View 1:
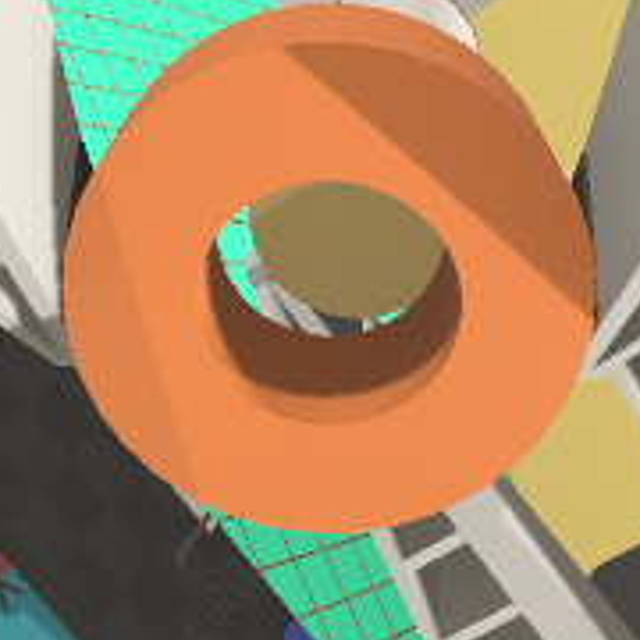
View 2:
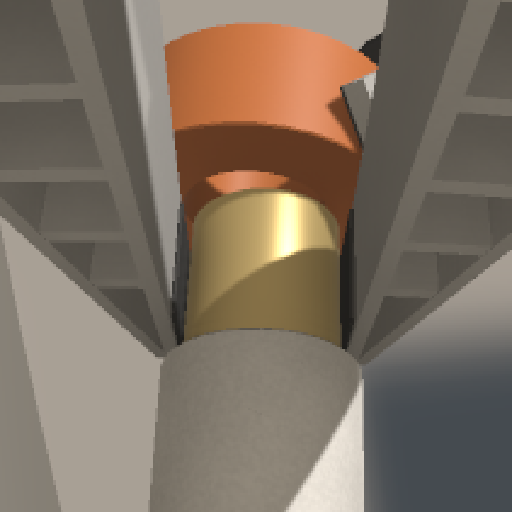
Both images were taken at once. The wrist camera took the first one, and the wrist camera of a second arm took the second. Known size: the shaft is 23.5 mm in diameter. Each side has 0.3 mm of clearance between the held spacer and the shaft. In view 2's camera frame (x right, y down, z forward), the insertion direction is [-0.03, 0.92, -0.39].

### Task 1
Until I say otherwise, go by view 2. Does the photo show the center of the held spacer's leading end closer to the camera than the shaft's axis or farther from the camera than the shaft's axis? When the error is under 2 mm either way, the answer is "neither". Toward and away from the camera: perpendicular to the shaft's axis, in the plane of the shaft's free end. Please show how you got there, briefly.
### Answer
View 2: leading end at (255, 211), shaft at (265, 231)
View 1: leading end at (330, 231), shaft at (356, 217)
Let g be the gap along the axis, d the offset away from view 2's camera, and s the offset to the right in view 2
s ≈ -1.8 mm
In view 2 it looks 3.3 mm out along the axis: 0.82 g - 0.57 d = 3.3
In view 1 it looks -2.2 mm across the axis (right is positive): -0.76 d + 0.64 s = -2.2
Solving: g = 5.0 mm, d = 1.4 mm
Answer: neither
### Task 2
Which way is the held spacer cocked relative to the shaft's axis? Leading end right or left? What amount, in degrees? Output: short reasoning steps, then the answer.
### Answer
Leading end at (255, 211)
10 mm back along its center line: (260, 162)
If it were straight, that would be at (257, 164)
The difference has a component of 2.9 px right
At about 5.85 px/mm, that's 2.9 / 5.85 = 0.5 mm
Its back end leans asin(0.5 / 10) = 3° that way, so its leading end points left
Answer: left, 3°
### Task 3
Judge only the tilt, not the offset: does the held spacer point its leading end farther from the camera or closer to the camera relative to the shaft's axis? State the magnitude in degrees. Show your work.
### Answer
Leading end at (255, 211)
10 mm back along its center line: (260, 162)
If it were straight, that would be at (257, 164)
The difference has a component of 2.9 px closer to the camera
At about 3.63 px/mm, that's 2.9 / 3.63 = 0.8 mm
Its back end leans asin(0.8 / 10) = 5° that way, so its leading end points farther from the camera
Answer: farther, 5°
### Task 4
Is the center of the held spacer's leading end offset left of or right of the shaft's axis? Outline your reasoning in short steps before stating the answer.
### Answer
Leading end at (255, 211), shaft at (265, 231)
Gap along the axis ≈ 5.0 mm
Pushed straight on, it lands at (254, 236)
Its miss has a component of 11.3 px left
Scale that way ≈ 6.19 px/mm
Offset = 11.3 / 6.19 = 1.8 mm
Answer: left
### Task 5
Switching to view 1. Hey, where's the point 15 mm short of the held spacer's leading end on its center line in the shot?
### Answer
(329, 286)
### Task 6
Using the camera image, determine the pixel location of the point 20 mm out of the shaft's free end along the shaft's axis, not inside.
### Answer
(339, 282)
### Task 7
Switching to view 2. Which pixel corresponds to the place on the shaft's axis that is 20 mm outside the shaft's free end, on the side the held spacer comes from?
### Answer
(268, 138)
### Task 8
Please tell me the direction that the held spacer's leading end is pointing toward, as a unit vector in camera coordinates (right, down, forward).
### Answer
[-0.08, 0.95, -0.32]
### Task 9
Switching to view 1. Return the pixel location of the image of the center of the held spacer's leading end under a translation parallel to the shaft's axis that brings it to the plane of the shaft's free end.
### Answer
(335, 217)
